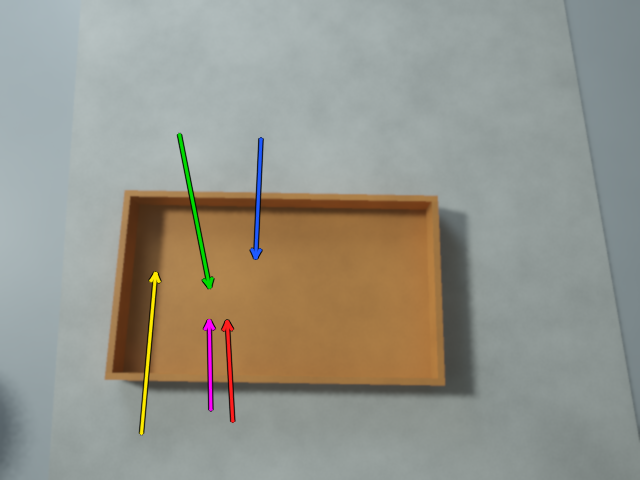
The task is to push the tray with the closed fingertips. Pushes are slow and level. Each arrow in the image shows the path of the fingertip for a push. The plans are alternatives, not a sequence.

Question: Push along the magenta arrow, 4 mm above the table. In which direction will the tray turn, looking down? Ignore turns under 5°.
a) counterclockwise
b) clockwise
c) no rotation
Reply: b

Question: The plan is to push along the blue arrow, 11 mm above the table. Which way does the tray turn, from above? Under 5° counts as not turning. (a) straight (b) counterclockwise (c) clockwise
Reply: b

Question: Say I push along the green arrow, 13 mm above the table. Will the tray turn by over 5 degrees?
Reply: Yes
